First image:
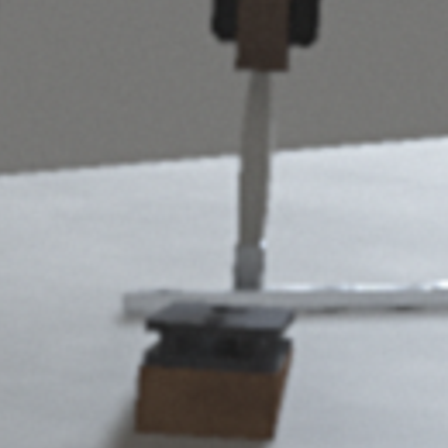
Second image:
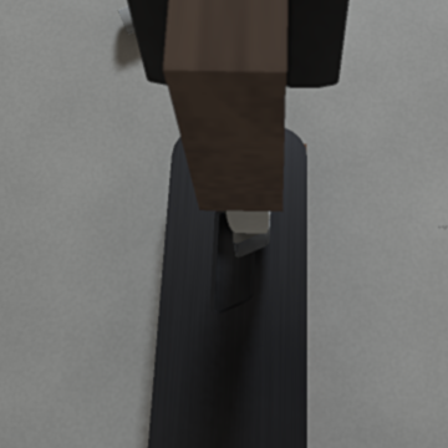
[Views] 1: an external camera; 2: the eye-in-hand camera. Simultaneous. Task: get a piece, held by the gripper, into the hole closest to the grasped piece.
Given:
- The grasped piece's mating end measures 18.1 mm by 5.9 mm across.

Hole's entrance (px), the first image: (227, 309)
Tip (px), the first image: (248, 288)
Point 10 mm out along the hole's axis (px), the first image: (231, 260)
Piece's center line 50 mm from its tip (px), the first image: (263, 46)
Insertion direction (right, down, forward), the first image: [-0.06, 0.99, -0.15]
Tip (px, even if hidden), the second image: (253, 209)
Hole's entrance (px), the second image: (233, 259)
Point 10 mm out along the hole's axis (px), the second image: (230, 240)
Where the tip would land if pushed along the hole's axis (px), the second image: (254, 218)
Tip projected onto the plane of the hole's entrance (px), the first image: (246, 309)
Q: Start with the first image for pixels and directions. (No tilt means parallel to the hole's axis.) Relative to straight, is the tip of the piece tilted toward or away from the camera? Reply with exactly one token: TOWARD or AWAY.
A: AWAY
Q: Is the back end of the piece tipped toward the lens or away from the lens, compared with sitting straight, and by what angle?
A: Toward the lens, 2°
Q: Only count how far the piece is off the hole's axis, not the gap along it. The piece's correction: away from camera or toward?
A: Toward the camera.
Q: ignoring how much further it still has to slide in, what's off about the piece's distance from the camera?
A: it's too far
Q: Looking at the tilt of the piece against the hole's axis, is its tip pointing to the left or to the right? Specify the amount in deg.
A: 0 degrees
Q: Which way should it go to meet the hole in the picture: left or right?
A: Left
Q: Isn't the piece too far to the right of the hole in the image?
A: Yes
